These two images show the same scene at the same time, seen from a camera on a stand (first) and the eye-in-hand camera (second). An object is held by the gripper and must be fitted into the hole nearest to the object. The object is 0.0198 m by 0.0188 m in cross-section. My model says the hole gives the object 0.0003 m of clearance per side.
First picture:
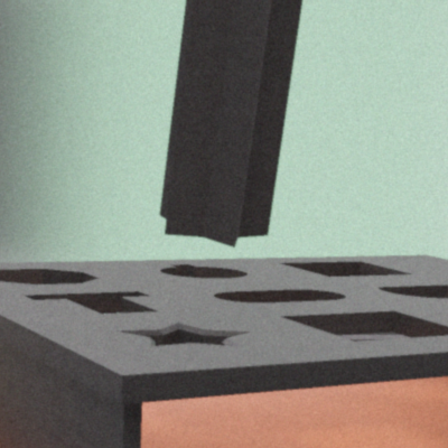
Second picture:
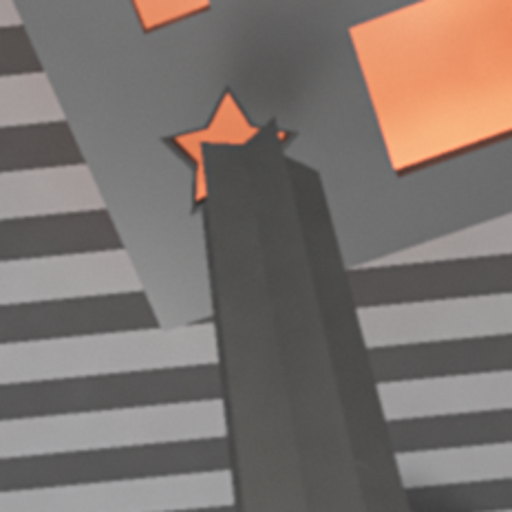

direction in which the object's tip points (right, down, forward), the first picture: [-0.18, 0.94, 0.29]
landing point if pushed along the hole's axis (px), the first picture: (205, 332)
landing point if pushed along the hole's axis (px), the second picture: (251, 138)
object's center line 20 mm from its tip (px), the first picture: (224, 118)
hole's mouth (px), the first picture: (187, 335)
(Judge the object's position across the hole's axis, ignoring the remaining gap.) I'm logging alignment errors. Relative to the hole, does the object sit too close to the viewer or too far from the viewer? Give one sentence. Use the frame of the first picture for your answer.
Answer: It sits too far from the viewer.
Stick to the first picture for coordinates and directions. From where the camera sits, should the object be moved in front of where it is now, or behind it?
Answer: in front
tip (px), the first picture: (209, 229)
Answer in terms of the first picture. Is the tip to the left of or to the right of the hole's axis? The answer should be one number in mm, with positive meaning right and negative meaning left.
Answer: +3
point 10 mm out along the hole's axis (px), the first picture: (189, 279)
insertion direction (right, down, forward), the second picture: [-0.03, -0.49, 0.87]
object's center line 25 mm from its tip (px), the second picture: (269, 261)
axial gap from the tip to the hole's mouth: 18 mm
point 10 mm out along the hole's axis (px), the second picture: (231, 177)
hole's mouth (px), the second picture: (230, 157)
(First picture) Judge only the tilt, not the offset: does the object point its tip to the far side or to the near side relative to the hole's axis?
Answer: far side
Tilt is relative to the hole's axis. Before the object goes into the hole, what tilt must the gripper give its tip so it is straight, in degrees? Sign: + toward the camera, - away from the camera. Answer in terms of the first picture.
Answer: +9°
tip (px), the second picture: (253, 174)
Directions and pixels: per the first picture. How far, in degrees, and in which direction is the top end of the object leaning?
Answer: 5° to the right
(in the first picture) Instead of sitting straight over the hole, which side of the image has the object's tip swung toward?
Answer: Left
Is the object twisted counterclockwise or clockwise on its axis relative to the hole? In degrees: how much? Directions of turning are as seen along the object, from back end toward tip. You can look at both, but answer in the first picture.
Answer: 20° clockwise
